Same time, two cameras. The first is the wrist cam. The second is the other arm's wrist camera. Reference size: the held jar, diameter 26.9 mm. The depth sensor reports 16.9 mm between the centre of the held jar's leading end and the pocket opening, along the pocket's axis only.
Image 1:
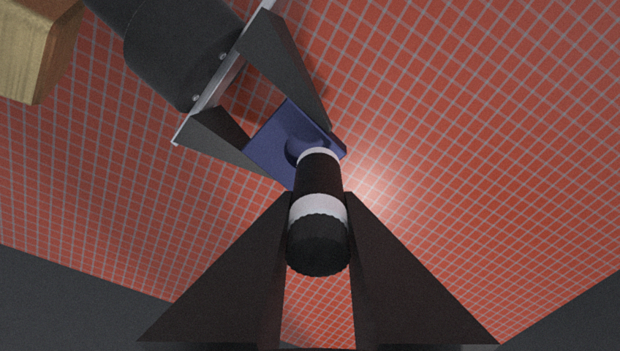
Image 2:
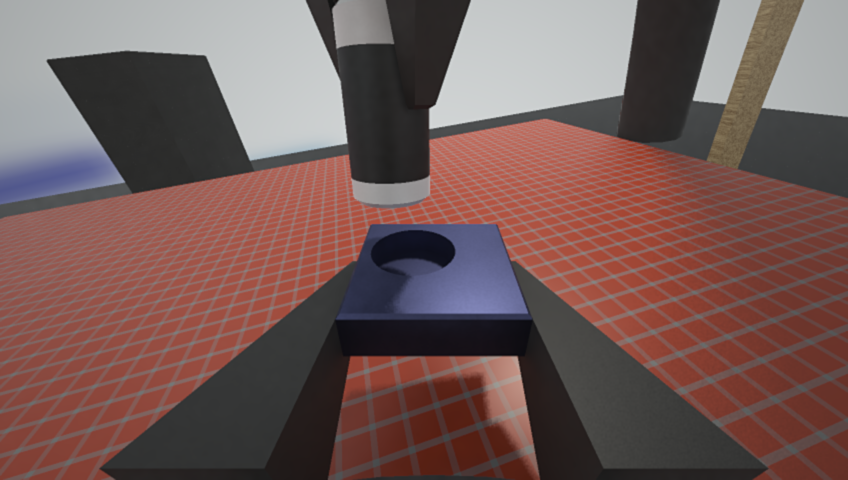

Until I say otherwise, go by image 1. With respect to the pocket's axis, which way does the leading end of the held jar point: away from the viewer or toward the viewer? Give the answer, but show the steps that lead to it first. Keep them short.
Leading end at (318, 164)
50 mm back along its center line: (318, 222)
If it were straight, that would be at (307, 216)
The difference has a component of 4.4 px away from the viewer
At about 1.7 px/mm, that's 4.4 / 1.7 = 2.6 mm
Its back end leans asin(2.6 / 50) = 3° that way, so its leading end points toward the viewer
Answer: Toward

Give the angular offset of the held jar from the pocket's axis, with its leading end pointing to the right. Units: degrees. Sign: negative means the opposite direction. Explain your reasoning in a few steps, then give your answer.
Leading end at (318, 164)
50 mm back along its center line: (318, 222)
If it were straight, that would be at (307, 216)
The difference has a component of 11.8 px to the right
At about 2.21 px/mm, that's 11.8 / 2.21 = 5.3 mm
Its back end leans asin(5.3 / 50) = 6° that way, so its leading end points to the left
Answer: -6
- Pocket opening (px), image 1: (305, 152)
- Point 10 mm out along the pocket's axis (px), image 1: (303, 158)
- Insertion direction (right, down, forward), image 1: [0.10, -0.50, 0.86]
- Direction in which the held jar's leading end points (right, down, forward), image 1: [0.01, -0.57, 0.82]
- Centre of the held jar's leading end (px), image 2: (392, 198)
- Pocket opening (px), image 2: (413, 250)
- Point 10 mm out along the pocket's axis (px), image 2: (412, 225)
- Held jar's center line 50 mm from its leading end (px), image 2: (382, 33)
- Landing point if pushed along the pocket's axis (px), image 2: (395, 239)
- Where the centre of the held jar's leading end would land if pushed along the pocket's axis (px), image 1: (320, 153)
